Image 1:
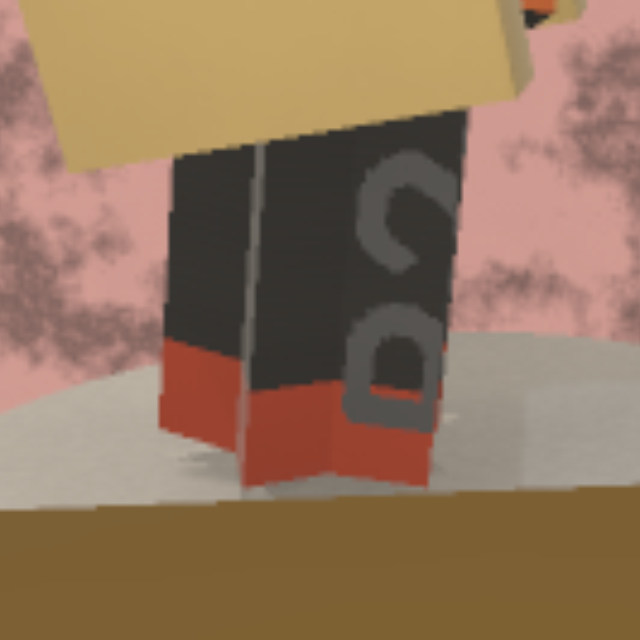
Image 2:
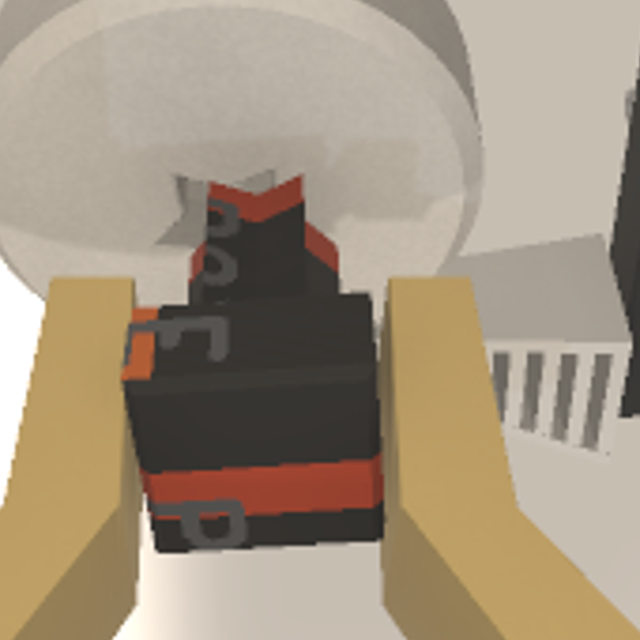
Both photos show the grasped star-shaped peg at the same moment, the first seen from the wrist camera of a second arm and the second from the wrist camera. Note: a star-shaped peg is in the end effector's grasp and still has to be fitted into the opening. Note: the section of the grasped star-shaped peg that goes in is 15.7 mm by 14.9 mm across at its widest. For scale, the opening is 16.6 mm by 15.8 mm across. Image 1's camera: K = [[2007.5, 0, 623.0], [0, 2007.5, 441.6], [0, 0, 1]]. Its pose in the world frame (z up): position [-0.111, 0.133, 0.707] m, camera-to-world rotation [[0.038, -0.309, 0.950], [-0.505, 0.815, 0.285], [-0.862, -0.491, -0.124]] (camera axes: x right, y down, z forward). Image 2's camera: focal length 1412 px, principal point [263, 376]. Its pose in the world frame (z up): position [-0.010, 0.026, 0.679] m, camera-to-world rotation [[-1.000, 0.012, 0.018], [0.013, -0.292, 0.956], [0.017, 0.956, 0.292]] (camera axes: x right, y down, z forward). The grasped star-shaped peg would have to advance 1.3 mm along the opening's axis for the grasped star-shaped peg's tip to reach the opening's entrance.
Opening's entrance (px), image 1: [321, 447]
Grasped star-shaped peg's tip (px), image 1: [311, 444]
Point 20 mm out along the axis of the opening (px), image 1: [289, 90]
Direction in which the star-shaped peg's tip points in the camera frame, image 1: [-0.12, 0.94, 0.31]
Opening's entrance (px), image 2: [229, 224]
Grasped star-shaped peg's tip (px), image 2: [261, 231]
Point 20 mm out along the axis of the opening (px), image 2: [225, 366]
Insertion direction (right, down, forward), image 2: [0.00, -0.76, 0.65]
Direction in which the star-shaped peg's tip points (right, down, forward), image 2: [0.00, -0.65, 0.76]
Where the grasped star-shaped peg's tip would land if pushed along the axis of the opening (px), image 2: [261, 222]
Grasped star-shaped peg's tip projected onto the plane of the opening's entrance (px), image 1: [313, 466]
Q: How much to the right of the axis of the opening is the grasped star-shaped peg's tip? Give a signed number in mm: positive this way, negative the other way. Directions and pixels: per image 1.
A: -0.5
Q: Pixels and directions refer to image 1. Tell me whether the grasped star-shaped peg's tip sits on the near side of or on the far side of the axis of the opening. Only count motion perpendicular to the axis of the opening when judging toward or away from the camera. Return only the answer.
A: Near side
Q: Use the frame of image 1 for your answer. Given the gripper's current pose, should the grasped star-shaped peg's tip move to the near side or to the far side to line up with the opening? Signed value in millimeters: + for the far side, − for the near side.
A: 3.4
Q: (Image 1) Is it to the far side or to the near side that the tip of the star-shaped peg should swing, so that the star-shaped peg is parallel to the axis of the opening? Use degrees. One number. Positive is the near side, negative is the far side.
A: 2
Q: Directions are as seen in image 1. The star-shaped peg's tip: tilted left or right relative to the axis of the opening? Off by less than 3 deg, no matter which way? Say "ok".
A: Left
